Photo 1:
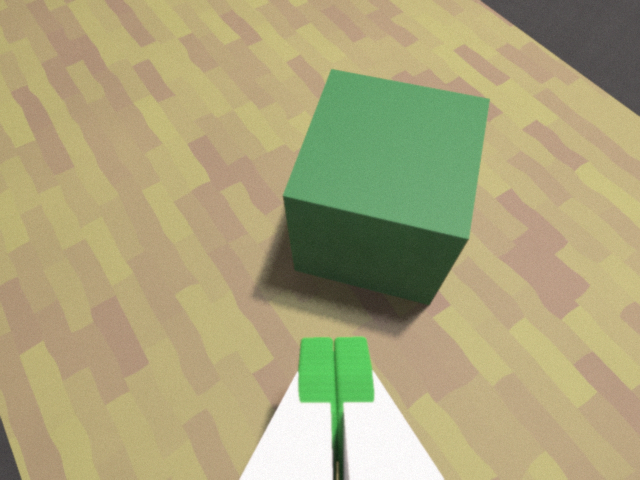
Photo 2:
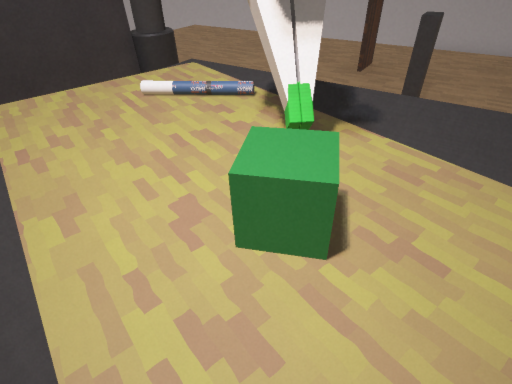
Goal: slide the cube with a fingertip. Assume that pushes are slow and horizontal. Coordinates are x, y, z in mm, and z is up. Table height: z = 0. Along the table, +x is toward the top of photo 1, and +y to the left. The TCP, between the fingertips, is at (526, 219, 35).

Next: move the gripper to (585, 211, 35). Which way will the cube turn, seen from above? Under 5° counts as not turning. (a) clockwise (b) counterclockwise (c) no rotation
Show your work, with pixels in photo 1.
The push goes from (333, 370) to (355, 189).
In photo 1, it goes mostly up.
The center of mass is at (382, 192). Projected to the push's height, it's at (385, 177).
The push's line passes left of the center of mass.
Pushing up, left of the center of mass, turns it clockwise.
Answer: a
